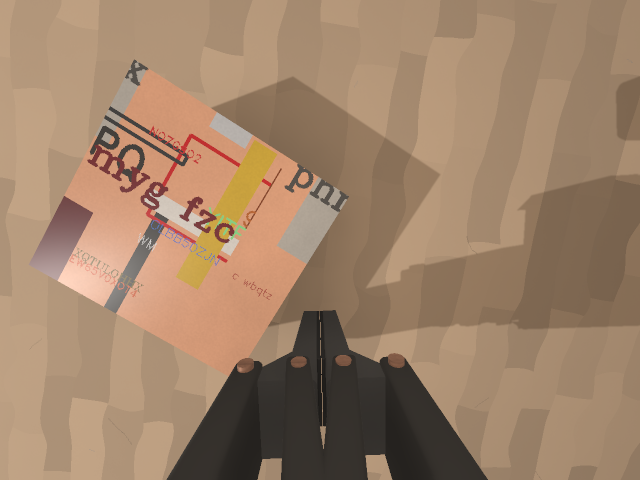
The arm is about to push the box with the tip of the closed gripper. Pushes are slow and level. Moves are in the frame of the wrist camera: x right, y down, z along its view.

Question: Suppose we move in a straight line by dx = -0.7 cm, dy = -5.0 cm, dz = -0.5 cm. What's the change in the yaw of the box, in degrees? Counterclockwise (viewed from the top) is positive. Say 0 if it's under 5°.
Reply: 26

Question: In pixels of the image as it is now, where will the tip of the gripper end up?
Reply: (305, 227)

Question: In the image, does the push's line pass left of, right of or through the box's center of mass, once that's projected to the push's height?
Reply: Right of it

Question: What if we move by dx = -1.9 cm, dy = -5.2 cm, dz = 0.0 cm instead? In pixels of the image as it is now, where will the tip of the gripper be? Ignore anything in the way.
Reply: (280, 223)

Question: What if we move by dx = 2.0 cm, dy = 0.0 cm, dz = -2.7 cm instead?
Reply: (376, 364)
